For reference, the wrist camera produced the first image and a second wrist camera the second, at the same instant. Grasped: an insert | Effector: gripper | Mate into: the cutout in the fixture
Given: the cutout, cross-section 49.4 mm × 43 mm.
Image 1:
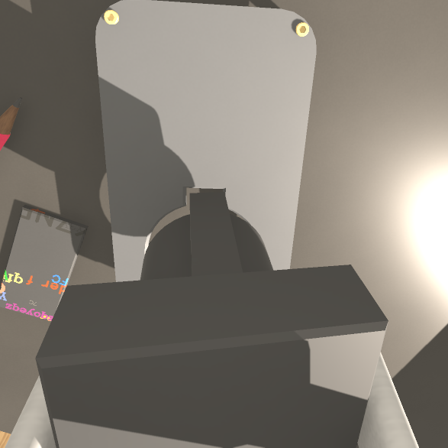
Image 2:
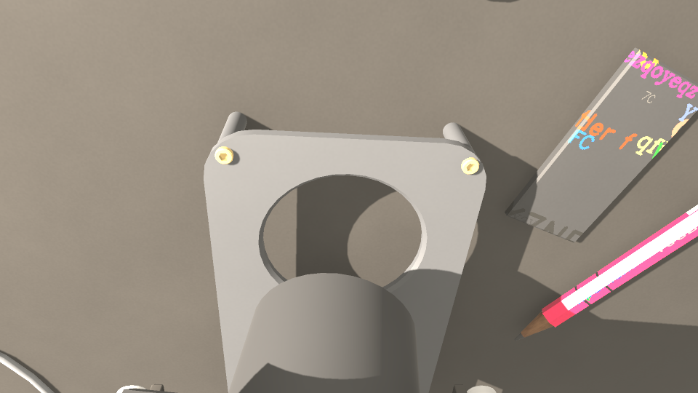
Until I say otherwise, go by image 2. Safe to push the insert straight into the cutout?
No. Tilt the insert's back end 7° to the right, pivoting on its leading end. Shift the insert 0.33 cm to the right and 1.07 cm toward the viewer. Then guide it straight in.
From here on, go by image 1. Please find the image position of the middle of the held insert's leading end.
(206, 264)
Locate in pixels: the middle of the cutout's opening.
(203, 254)
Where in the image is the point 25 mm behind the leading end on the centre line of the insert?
(212, 328)
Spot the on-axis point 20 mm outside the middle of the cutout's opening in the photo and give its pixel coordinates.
(199, 290)
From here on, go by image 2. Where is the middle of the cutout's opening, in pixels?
(343, 246)
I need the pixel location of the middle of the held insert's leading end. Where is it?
(333, 335)
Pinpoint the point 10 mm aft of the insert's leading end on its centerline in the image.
(329, 369)
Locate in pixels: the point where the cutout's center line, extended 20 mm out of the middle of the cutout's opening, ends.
(346, 301)
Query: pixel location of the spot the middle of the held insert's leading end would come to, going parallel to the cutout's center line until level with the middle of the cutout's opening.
(332, 276)
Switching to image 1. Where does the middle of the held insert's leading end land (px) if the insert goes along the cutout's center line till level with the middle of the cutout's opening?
(209, 229)
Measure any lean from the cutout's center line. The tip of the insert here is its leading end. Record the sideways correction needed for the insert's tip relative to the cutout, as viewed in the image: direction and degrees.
Right, 7°
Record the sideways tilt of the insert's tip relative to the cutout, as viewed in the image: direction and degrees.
Left, 7°
